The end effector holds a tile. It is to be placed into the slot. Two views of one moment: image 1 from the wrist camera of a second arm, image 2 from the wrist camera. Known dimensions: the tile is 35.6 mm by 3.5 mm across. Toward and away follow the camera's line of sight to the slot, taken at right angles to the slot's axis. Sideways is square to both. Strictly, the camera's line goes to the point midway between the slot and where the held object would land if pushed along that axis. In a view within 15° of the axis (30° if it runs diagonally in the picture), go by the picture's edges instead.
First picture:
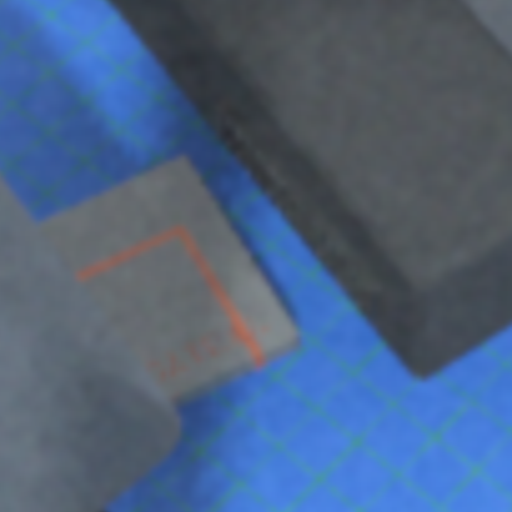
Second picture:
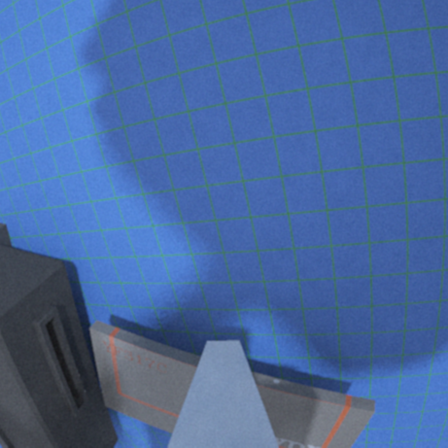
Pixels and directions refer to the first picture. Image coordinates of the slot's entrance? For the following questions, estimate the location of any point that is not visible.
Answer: (292, 210)
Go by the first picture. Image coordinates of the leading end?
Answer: (242, 248)
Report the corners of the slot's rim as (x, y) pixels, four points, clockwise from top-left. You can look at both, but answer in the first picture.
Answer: (222, 117), (363, 291), (364, 305), (224, 133)
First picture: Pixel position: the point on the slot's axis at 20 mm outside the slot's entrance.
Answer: (175, 279)
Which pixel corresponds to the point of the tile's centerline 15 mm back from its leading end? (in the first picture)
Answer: (151, 292)
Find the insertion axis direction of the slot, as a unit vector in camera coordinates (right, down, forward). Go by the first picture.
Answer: [0.81, -0.53, 0.26]
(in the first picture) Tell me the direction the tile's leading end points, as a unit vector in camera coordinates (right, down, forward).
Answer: [0.86, -0.45, 0.23]
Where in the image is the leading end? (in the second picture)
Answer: (100, 367)
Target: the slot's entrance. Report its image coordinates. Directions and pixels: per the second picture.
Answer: (66, 367)
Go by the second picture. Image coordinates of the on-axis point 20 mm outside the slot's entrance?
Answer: (125, 390)
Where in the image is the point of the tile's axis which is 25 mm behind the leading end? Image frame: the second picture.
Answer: (179, 398)
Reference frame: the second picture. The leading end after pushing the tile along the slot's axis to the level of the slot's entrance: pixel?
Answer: (79, 359)
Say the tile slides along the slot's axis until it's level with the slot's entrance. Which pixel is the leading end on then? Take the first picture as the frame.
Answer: (286, 222)
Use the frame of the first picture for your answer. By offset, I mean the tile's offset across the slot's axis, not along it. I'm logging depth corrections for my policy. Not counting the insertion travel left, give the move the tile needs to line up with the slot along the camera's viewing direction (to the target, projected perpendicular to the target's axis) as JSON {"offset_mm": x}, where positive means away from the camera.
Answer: {"offset_mm": -6.2}
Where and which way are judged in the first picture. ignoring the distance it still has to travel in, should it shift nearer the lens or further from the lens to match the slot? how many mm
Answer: nearer the lens, 6.2 mm
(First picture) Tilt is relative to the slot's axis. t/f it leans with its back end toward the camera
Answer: false
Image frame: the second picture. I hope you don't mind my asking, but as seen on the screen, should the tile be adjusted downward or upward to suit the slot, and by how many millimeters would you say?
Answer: Downward, 3.8 mm
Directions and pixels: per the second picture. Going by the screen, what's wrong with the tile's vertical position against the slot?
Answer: It's high
